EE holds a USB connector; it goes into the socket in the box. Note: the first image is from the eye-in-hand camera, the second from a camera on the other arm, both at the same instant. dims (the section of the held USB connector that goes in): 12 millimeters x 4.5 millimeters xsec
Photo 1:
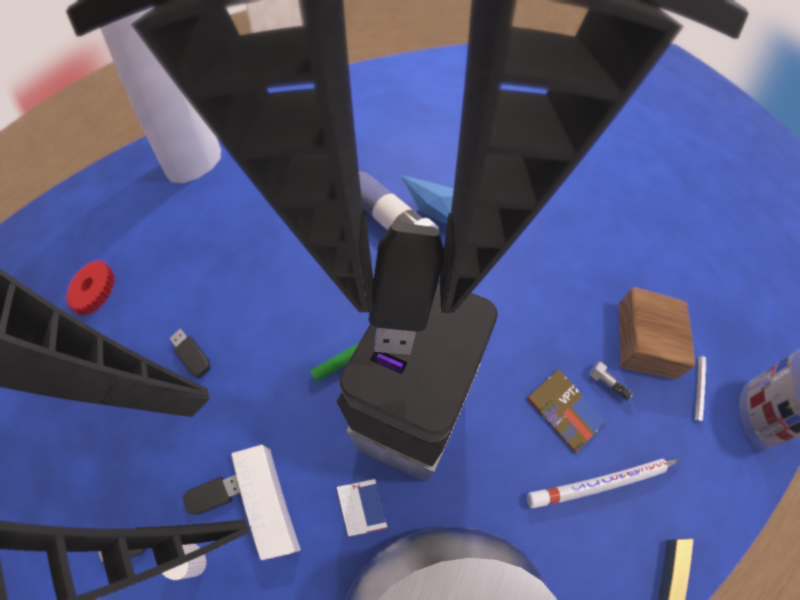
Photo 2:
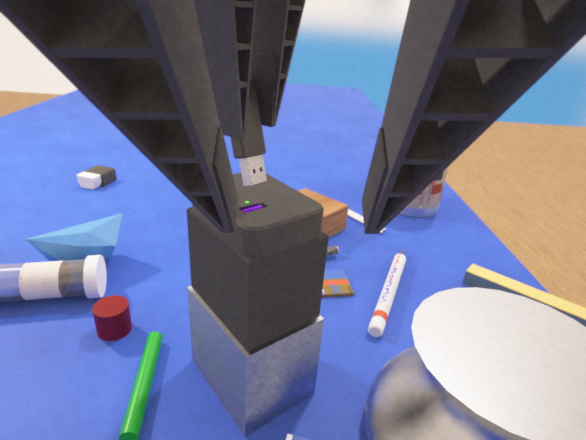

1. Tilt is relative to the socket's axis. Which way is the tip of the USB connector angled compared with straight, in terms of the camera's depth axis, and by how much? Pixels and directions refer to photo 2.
Toward the camera, 17°
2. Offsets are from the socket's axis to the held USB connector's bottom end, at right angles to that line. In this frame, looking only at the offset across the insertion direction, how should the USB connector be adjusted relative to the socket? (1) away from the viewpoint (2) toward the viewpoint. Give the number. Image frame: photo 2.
2
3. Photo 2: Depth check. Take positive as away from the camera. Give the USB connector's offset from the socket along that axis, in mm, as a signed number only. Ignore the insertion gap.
+1.3
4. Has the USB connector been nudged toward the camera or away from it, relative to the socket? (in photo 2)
Away from it
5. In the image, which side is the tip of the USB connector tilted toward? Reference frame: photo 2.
Right
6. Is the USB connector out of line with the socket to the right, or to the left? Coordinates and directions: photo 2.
right
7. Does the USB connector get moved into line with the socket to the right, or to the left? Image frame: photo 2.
left
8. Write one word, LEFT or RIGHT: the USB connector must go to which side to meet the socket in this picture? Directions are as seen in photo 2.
LEFT
